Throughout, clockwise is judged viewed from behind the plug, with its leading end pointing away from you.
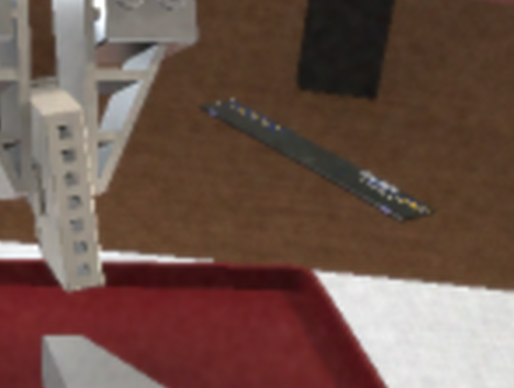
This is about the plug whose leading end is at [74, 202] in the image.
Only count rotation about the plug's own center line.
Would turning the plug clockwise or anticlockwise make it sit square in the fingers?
Anticlockwise

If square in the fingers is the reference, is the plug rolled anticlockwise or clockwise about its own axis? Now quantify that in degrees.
Clockwise, 11 degrees

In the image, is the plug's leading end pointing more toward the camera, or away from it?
Toward
